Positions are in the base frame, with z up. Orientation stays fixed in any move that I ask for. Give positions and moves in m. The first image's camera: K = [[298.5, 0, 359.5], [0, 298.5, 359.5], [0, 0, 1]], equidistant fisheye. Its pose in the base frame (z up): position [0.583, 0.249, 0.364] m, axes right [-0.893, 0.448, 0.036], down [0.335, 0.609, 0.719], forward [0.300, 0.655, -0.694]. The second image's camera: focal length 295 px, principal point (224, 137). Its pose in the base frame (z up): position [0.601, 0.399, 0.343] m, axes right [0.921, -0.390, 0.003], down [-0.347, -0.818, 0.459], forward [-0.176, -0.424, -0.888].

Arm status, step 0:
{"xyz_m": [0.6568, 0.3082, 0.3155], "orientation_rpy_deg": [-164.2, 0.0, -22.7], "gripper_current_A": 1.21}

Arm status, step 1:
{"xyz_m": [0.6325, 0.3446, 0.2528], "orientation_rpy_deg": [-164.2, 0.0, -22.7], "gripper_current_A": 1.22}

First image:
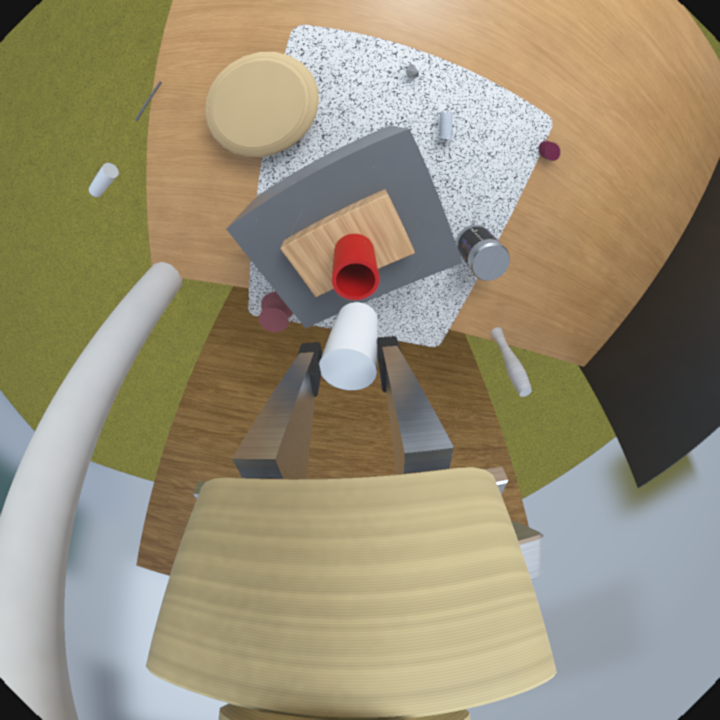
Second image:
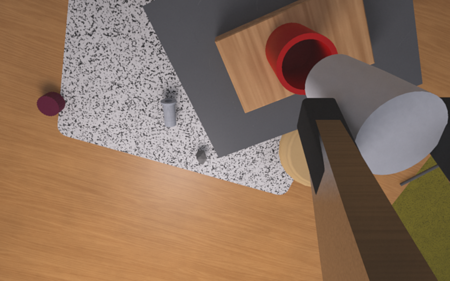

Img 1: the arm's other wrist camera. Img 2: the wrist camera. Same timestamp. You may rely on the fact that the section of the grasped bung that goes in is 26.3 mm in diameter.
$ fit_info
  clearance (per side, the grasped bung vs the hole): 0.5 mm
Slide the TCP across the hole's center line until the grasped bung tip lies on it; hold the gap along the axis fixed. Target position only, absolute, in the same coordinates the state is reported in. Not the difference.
[0.6315, 0.3420, 0.2528]
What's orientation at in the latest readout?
[-164.2, 0.0, -22.7]
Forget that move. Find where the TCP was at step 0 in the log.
[0.6568, 0.3082, 0.3155]
